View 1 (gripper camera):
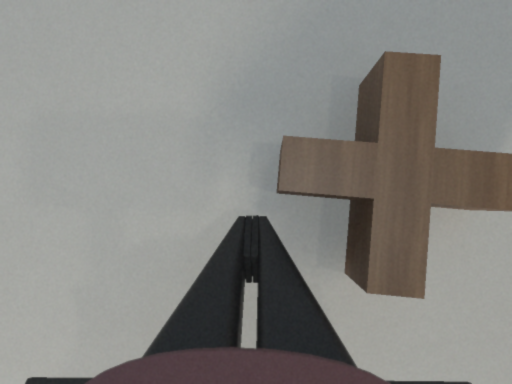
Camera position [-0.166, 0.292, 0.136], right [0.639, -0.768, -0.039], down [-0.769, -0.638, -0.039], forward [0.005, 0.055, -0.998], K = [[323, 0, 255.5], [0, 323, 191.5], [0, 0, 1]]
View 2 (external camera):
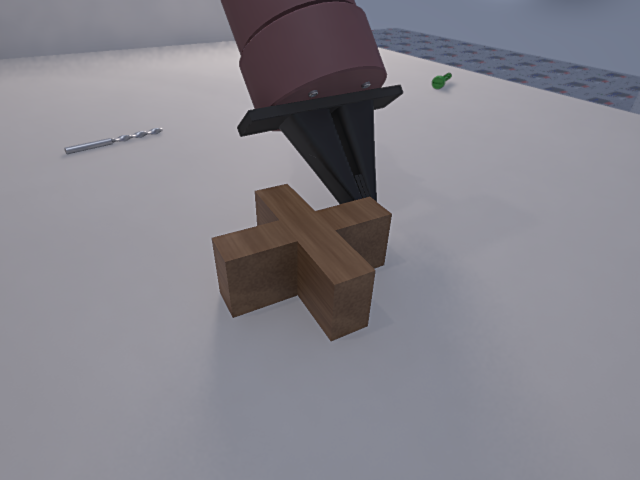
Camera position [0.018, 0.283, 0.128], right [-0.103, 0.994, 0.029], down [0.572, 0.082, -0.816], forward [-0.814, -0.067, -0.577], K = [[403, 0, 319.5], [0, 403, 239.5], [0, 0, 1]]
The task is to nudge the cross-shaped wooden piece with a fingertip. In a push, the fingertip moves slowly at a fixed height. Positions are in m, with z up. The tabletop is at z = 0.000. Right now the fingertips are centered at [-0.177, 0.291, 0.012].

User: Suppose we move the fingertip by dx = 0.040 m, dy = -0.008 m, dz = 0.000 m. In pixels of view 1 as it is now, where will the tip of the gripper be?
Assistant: [336, 162]

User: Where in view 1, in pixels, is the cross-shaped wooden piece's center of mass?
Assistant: [387, 177]

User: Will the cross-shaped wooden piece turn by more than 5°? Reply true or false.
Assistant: true

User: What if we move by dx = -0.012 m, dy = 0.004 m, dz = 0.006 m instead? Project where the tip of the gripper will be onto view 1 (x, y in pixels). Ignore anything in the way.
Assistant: [223, 247]

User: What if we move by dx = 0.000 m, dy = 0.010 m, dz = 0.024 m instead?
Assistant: [224, 213]

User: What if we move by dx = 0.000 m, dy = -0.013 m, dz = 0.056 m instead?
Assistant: [289, 289]
